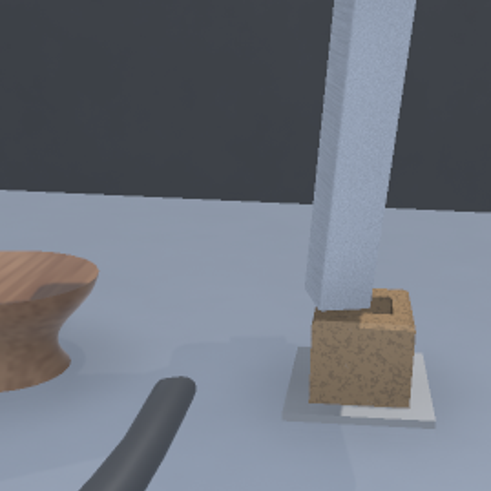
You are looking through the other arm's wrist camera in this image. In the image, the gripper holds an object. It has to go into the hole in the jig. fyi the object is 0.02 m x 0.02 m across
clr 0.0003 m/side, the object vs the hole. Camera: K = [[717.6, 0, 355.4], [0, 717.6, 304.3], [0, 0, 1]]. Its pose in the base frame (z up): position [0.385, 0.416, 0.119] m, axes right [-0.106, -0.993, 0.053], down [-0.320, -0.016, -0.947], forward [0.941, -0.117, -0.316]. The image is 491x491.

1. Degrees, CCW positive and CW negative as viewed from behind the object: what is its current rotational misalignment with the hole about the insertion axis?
22°
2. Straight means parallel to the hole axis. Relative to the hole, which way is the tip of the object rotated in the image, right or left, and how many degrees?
Left, 4 degrees
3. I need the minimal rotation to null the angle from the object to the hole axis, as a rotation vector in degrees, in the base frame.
[-3, 8, 0]
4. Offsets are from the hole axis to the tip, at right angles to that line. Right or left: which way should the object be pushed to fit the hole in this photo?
It should be pushed to the right.
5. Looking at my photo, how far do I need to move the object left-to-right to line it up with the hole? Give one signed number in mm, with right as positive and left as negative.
+11 mm
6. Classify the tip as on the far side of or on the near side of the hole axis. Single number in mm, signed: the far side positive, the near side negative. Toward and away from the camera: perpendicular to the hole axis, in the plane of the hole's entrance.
-1
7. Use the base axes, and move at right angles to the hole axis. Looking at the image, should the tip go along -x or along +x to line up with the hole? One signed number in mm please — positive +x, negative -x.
0
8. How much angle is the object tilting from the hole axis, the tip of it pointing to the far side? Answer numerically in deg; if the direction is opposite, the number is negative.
8
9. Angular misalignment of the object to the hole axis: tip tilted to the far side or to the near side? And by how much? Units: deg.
8° to the far side
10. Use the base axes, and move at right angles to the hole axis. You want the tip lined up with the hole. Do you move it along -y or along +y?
-y
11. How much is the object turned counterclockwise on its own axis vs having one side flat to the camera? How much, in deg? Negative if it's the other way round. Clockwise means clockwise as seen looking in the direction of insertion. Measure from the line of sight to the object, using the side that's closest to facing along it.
22
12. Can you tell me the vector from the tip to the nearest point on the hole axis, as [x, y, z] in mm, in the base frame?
[0.2, -10.9, 0.0]
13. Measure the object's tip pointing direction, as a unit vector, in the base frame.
[0.14, 0.06, -0.99]
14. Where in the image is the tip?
(336, 297)
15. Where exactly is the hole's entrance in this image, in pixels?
(365, 304)
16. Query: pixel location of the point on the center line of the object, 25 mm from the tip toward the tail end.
(344, 234)
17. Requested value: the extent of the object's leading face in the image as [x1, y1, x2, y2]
[303, 284, 371, 311]
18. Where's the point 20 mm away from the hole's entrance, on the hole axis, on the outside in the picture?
(368, 252)
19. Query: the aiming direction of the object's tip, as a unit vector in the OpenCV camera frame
[-0.13, 0.89, 0.44]
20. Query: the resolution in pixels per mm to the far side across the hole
0.8
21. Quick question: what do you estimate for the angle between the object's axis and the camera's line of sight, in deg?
64
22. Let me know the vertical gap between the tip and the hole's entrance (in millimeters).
3
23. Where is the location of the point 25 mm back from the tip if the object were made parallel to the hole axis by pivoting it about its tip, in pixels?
(339, 231)
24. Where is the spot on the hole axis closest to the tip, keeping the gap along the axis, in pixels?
(365, 297)
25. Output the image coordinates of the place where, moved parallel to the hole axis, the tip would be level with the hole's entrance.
(336, 303)
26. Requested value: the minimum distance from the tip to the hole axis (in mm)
11
